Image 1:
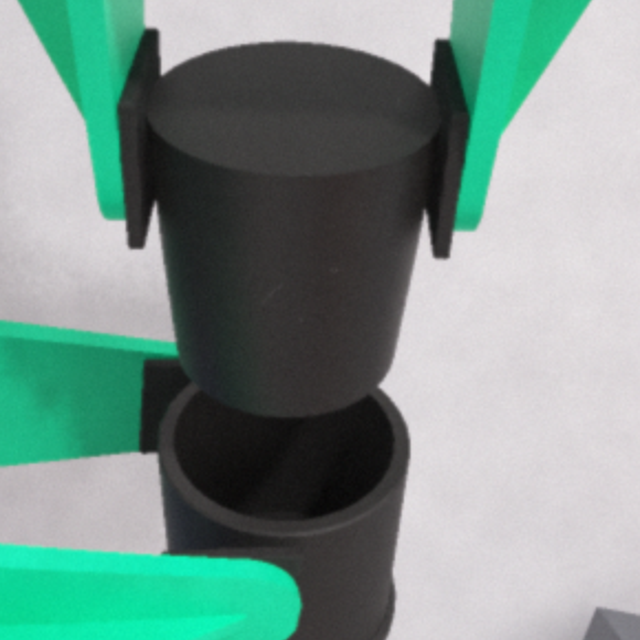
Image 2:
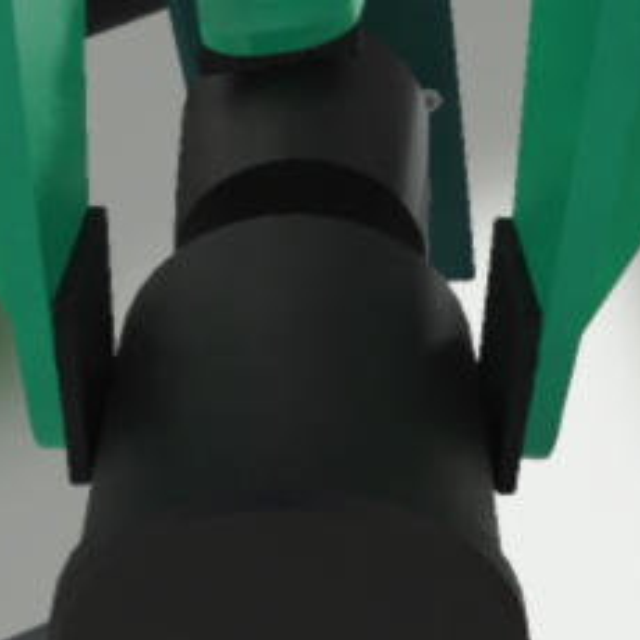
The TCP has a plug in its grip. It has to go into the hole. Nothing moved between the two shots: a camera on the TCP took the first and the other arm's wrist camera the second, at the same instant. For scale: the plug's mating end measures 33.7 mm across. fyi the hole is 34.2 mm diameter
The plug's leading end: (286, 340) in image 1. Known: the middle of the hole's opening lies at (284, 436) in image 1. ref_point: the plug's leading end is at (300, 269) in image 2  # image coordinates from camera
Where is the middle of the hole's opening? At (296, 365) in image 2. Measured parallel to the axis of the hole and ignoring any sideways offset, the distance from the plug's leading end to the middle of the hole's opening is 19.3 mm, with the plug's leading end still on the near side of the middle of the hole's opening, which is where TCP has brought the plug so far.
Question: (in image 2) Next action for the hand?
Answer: It's lined up and straight, so guide it straight in.
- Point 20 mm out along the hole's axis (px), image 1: (287, 336)
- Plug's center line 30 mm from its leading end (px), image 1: (292, 156)
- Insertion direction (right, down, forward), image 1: [-0.06, 0.74, 0.67]
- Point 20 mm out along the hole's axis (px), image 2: (299, 267)
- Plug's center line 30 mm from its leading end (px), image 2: (303, 155)
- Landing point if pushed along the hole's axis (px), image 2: (297, 364)
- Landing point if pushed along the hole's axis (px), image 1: (283, 436)
